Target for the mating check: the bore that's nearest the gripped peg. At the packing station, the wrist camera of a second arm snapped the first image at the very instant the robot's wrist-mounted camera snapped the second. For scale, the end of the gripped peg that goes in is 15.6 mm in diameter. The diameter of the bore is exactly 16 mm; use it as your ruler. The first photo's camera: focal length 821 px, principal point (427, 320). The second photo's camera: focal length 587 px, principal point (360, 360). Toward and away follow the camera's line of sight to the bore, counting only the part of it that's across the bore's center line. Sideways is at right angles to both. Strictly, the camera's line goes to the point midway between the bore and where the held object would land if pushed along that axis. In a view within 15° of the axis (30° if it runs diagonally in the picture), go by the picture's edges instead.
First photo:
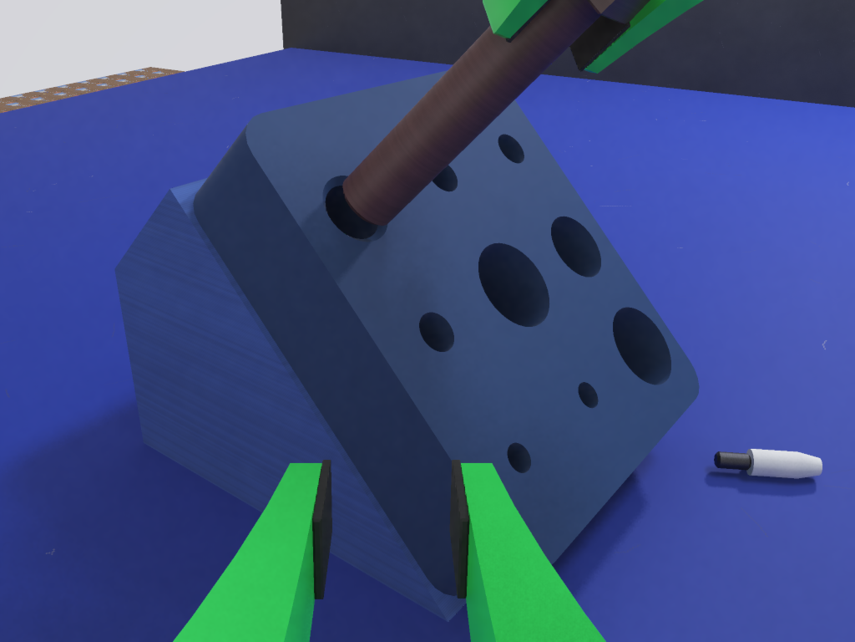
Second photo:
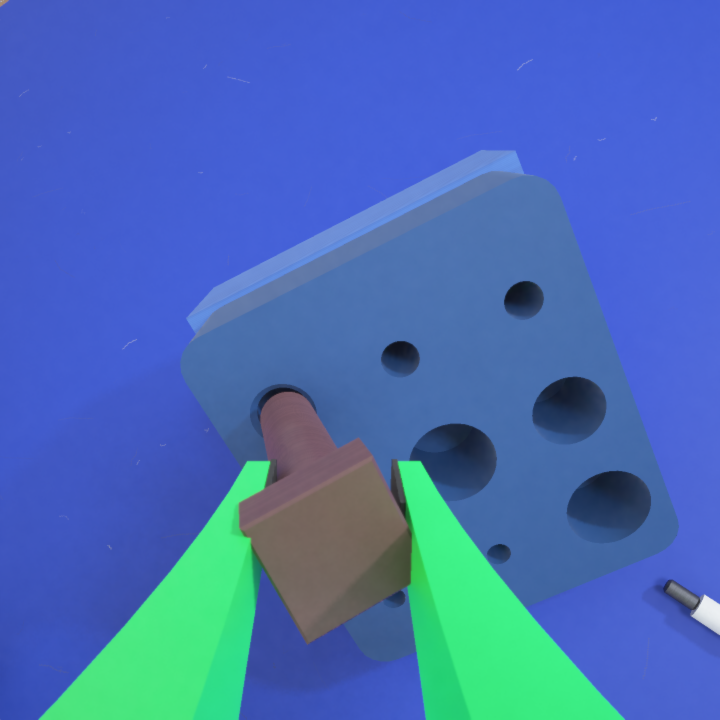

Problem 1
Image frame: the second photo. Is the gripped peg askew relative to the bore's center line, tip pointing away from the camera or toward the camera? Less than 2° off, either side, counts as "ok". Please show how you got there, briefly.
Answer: Tip at (287, 417)
50 mm back along its center line: (309, 474)
If it were straight, that would be at (267, 518)
The difference has a component of 45.9 px toward the camera
At about 4.1 px/mm, that's 45.9 / 4.1 = 11.2 mm
Its tail end leans asin(11.2 / 50) = 13° that way, so its tip points away from the camera
Answer: Away

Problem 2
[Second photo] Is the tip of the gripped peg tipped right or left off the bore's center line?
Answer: Left

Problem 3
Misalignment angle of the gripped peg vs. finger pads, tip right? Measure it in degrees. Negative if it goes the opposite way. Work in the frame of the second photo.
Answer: -10
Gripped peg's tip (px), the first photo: (363, 204)
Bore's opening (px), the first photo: (356, 208)
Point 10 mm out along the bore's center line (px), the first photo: (376, 187)
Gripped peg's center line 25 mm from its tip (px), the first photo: (428, 139)
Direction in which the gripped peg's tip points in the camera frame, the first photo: [-0.66, 0.57, 0.49]
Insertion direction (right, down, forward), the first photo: [-0.58, 0.42, 0.69]
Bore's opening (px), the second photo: (283, 414)
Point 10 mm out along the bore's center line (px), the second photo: (280, 430)
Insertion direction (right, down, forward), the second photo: [-0.03, -0.34, 0.94]
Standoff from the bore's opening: 1.8 mm
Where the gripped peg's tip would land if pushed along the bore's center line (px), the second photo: (287, 414)
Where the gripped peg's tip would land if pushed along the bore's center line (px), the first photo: (359, 208)
